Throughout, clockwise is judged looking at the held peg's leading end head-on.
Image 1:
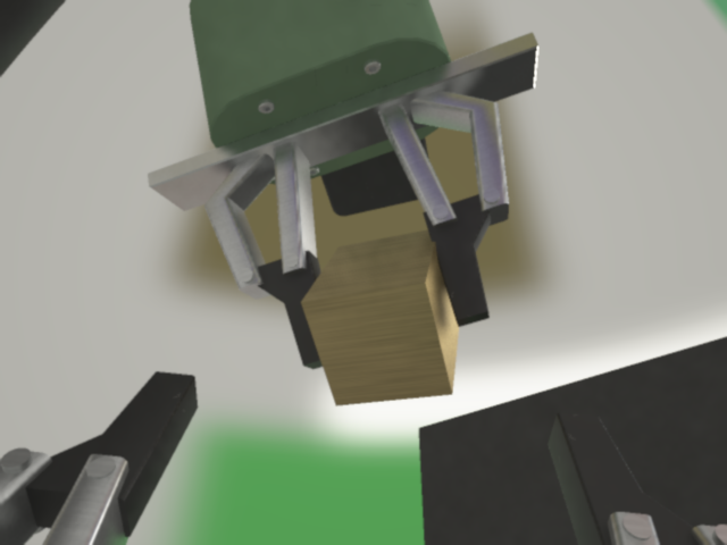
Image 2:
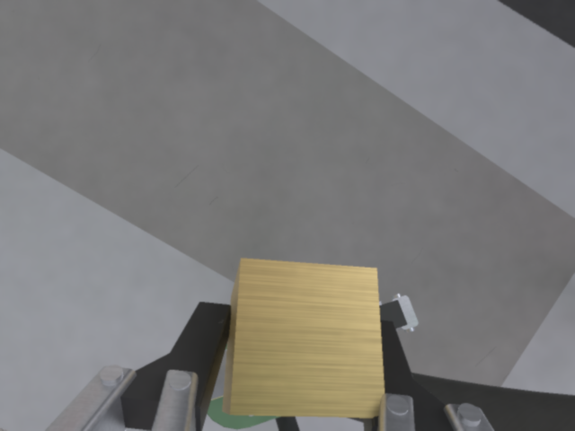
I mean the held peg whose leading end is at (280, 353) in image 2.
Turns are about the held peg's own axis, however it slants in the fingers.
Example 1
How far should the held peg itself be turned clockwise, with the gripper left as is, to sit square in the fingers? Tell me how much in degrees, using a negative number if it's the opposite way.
-5

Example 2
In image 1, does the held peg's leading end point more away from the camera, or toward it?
toward

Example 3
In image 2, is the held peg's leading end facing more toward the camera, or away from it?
away

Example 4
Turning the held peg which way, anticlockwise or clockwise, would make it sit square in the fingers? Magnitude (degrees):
5° anticlockwise
